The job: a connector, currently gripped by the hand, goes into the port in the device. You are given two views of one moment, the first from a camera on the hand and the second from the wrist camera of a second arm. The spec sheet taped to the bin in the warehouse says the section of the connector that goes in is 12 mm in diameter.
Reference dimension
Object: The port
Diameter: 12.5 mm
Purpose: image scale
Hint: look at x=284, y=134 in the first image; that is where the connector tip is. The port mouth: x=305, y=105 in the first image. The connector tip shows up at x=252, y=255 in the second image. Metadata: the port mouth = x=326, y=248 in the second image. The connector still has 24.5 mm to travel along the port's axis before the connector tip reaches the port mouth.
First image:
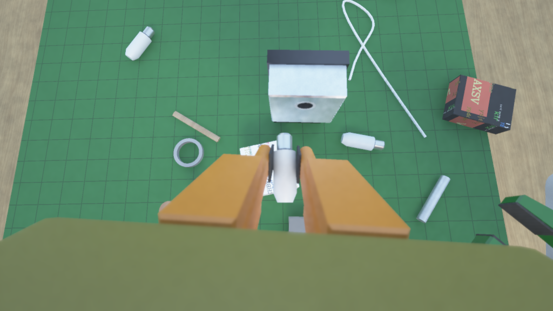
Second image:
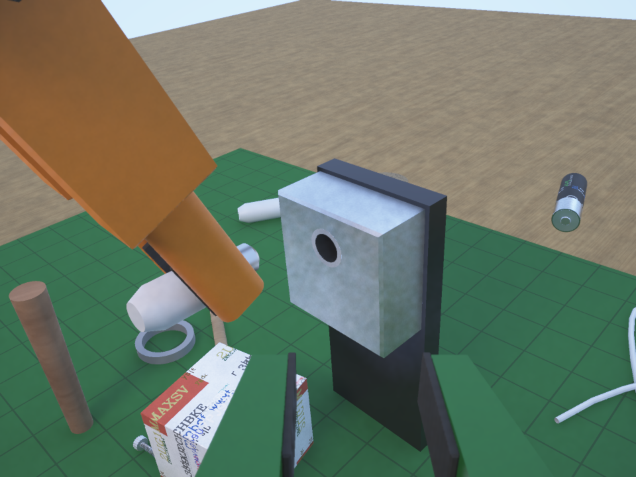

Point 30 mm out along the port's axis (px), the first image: x=304, y=142
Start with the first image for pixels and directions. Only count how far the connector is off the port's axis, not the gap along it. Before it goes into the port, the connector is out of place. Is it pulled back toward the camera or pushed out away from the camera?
Pulled back
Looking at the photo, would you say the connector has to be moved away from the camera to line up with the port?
Yes
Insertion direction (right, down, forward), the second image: [0.72, -0.40, 0.56]
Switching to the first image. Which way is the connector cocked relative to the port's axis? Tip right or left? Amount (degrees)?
2° left
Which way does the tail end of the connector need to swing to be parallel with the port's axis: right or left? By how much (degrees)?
2° left
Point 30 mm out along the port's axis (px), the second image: x=268, y=280
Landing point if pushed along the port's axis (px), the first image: x=285, y=104
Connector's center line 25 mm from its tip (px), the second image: x=199, y=283
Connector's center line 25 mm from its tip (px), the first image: x=284, y=166
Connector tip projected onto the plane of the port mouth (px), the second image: x=299, y=231
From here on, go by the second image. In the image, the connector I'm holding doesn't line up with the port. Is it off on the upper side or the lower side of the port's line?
upper
